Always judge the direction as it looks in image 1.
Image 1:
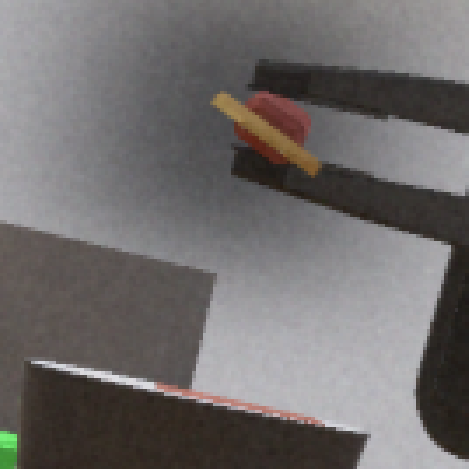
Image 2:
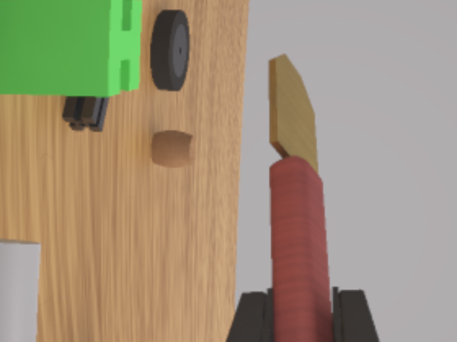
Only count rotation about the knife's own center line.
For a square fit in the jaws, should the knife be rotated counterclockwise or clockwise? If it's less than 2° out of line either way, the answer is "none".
Counterclockwise

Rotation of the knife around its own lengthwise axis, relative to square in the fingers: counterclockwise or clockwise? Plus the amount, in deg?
22° clockwise
